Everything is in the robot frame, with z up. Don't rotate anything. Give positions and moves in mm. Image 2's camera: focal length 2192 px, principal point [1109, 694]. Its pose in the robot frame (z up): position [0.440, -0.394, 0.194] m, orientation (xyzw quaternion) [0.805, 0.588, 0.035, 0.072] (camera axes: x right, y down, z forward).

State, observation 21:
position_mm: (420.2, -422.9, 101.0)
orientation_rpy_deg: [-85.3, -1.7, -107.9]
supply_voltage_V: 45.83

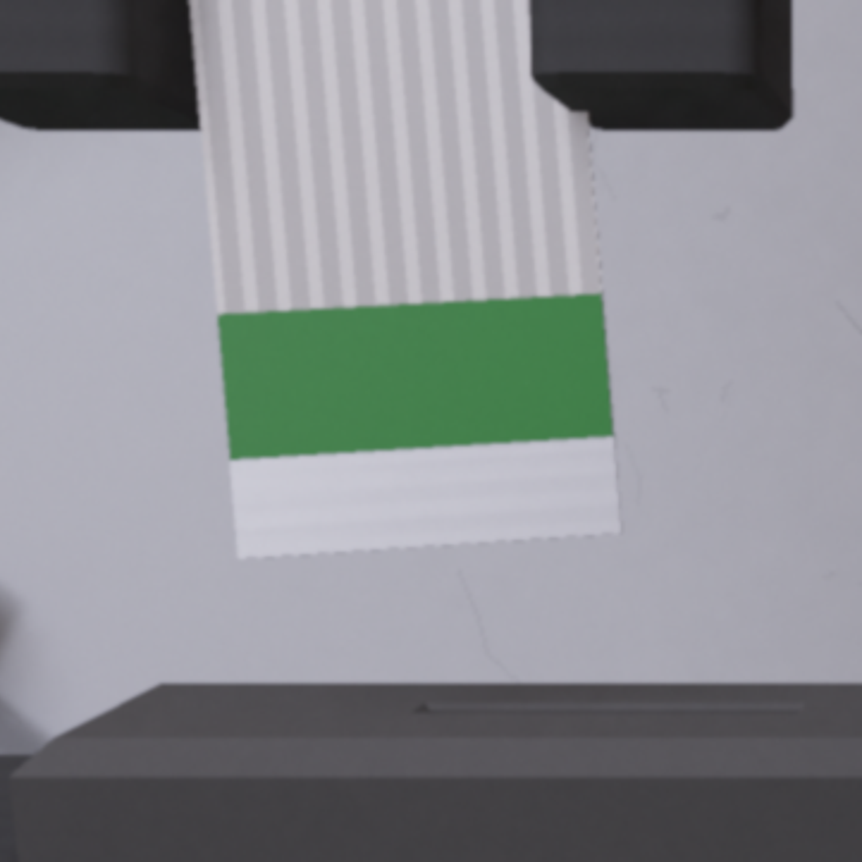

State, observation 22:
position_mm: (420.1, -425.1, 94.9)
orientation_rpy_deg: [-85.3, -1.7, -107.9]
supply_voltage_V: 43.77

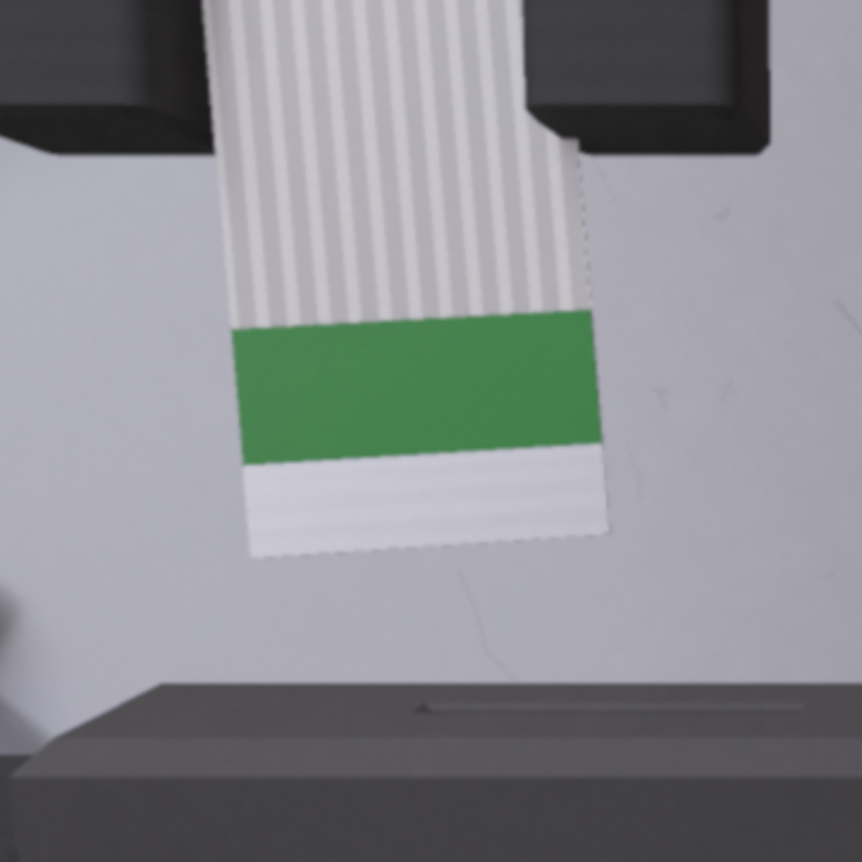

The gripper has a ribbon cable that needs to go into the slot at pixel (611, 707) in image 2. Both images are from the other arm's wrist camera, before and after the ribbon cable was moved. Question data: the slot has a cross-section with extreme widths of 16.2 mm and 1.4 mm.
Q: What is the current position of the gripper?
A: (420.1, -425.1, 94.9)

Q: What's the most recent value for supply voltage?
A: 43.77 V

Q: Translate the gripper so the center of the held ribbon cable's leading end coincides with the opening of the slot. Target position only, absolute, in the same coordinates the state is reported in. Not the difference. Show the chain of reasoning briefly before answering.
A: Now at (420.1, -425.1, 94.9)
Move by (9.1, 5.8, 2.4)
x: 420.1 + 9.1 = 429.2
y: -425.1 + 5.8 = -419.3
z: 94.9 + 2.4 = 97.3
Answer: (429.2, -419.3, 97.3)

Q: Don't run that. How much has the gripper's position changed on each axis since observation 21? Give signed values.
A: (-0.1, -2.2, -6.1)
